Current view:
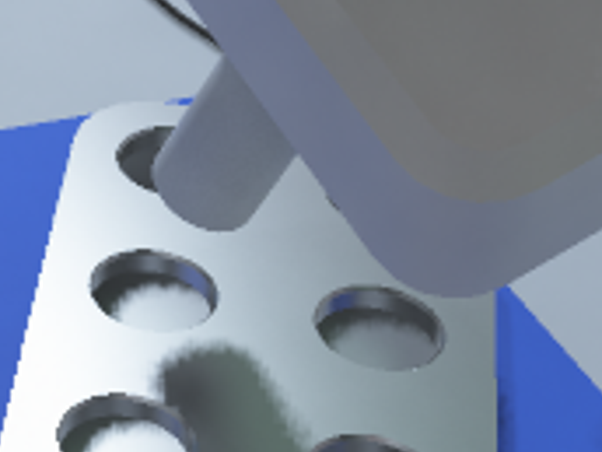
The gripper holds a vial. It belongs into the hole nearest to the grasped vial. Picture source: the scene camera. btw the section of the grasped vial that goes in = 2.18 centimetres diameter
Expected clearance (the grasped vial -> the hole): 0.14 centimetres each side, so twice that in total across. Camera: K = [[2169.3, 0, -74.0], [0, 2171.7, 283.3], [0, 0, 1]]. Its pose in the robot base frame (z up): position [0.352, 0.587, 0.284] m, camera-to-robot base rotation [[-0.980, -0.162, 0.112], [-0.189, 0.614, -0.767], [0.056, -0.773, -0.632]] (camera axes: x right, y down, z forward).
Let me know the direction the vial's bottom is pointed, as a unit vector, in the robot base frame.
[0.30, -0.18, -0.94]
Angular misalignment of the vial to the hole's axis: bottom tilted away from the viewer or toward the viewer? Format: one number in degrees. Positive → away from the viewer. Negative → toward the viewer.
10.7
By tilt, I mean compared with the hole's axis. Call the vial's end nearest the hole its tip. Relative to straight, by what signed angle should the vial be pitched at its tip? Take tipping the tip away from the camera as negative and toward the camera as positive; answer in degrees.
+10.7°
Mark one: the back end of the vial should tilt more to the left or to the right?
left
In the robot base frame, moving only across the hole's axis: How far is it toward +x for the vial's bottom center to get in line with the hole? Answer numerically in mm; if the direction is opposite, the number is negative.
6
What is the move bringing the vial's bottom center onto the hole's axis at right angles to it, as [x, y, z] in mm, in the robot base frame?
[6.2, 1.1, 0.0]
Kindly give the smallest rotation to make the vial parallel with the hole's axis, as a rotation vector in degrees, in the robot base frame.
[10, 18, 0]
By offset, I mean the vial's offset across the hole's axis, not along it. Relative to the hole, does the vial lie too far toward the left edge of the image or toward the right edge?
It lies too far toward the right edge.
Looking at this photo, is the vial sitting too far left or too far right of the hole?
It's sitting too far right.
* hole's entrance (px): (153, 289)
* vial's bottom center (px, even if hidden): (202, 189)
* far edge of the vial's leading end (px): (210, 154)
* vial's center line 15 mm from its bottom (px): (234, 141)
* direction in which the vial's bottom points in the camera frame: [-0.31, 0.57, 0.76]
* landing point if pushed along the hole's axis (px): (184, 291)
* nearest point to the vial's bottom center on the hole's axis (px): (169, 187)
